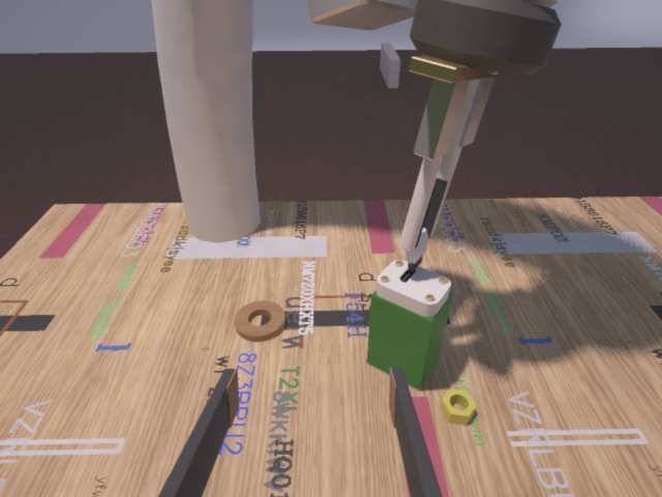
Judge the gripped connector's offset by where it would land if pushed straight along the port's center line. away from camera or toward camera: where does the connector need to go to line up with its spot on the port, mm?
toward camera, 7.9 mm

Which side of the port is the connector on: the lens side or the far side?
the far side

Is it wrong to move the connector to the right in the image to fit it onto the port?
Yes

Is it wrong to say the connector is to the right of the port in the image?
No
